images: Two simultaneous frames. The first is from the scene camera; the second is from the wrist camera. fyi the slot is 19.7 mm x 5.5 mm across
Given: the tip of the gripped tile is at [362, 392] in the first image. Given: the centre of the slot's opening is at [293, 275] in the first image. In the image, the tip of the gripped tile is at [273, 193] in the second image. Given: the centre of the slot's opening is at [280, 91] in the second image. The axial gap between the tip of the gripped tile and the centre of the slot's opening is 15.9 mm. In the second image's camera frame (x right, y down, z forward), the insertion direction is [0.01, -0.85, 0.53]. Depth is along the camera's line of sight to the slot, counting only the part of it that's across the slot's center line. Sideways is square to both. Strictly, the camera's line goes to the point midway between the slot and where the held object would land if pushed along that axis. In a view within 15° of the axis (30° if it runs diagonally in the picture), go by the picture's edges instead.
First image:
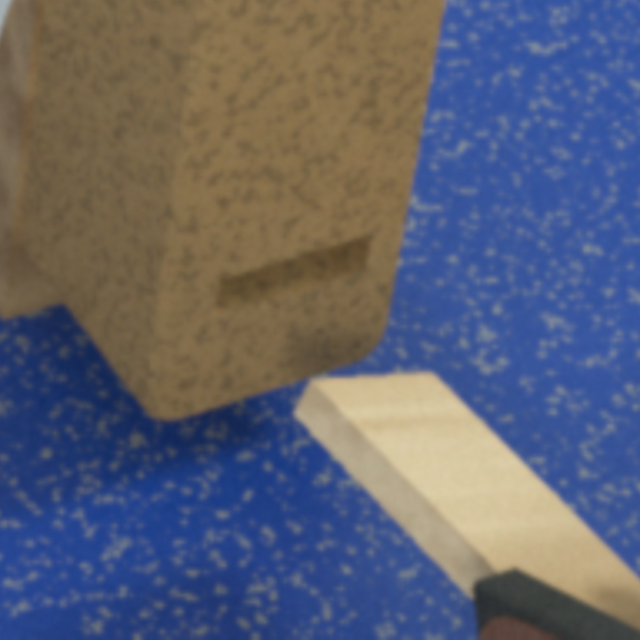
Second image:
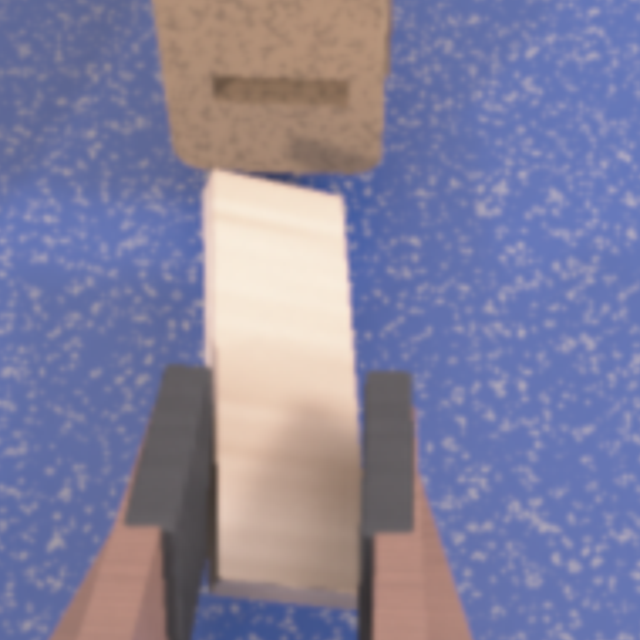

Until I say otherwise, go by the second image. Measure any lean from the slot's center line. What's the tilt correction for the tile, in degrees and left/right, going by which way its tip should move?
5° right

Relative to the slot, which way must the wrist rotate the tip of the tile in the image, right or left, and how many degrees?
Right, 5 degrees
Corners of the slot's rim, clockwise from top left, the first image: [219, 279], [371, 234], [365, 270], [214, 316]

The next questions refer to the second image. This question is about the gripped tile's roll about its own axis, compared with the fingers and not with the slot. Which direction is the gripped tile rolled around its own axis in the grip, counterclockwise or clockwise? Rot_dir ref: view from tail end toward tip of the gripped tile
Clockwise
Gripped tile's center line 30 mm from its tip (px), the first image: [535, 568]
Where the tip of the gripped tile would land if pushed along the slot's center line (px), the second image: [279, 109]

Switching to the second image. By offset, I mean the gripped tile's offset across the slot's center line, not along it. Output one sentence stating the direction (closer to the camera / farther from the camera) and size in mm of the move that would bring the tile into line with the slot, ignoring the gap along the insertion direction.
Move it 3.8 mm closer to the camera.
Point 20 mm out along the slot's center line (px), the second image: [272, 198]
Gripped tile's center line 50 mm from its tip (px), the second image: [286, 503]
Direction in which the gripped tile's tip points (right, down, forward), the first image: [-0.53, -0.52, 0.67]
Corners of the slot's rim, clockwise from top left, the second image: [210, 75], [348, 80], [348, 107], [213, 102]

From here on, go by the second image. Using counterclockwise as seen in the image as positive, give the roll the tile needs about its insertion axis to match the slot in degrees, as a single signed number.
21

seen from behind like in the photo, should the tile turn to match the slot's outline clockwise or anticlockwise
anticlockwise
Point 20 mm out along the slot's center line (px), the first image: [388, 390]
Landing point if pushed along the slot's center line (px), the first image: [287, 300]

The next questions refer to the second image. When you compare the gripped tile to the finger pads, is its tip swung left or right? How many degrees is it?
Left, 5 deg

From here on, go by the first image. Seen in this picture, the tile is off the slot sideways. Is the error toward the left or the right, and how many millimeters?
Toward the left, 2.3 mm

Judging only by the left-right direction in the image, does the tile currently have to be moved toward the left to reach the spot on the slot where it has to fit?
No
